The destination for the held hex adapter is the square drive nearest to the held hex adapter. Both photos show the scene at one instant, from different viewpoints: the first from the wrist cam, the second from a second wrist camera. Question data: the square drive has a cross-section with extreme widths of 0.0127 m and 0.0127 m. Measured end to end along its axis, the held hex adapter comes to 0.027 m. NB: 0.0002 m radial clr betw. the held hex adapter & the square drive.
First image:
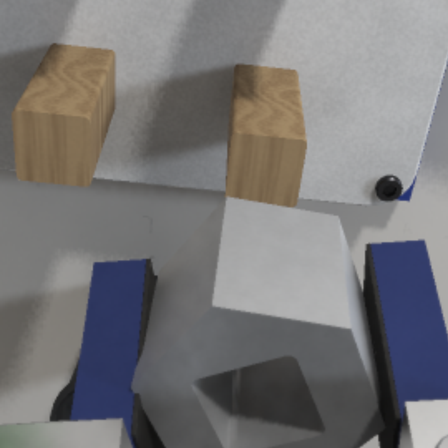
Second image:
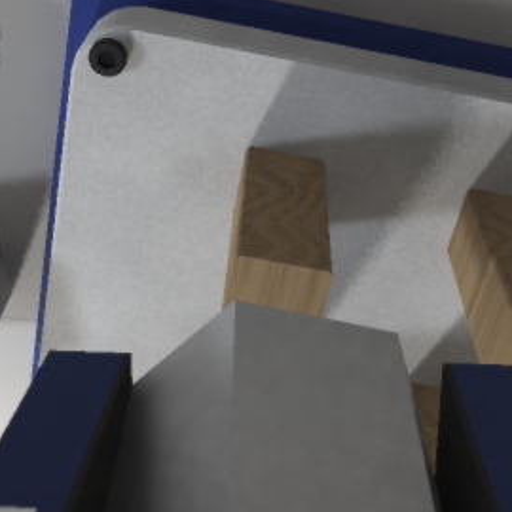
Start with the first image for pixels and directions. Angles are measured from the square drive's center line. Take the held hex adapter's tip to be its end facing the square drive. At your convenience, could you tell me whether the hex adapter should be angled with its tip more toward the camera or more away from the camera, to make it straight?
Toward

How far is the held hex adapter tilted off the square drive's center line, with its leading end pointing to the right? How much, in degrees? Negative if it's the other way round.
2

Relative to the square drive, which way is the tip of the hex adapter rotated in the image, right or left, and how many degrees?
Right, 2 degrees

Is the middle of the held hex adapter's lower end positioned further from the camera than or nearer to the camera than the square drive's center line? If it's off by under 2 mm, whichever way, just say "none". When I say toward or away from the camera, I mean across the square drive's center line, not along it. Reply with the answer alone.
Further

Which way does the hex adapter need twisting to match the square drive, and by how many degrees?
Clockwise, 27°

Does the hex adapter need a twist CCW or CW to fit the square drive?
It needs a 27° twist CW.
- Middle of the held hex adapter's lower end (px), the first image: [264, 286]
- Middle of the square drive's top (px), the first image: [265, 171]
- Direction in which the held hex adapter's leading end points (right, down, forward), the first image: [0.05, -0.60, 0.80]
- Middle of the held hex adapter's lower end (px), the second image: [279, 418]
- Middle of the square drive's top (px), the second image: [274, 304]
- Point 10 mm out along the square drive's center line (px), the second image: [273, 353]
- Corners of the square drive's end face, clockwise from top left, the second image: [235, 254], [334, 272], [312, 351], [218, 334]
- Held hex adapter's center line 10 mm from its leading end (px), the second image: [281, 500]
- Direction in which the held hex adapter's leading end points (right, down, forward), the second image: [0.00, -0.48, 0.88]
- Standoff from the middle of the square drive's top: 2.68 cm
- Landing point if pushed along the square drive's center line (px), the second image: [282, 270]
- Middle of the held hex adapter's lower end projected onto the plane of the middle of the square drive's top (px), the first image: [262, 198]

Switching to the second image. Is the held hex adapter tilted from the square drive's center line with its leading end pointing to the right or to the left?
Left

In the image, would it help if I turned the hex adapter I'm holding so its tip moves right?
Yes
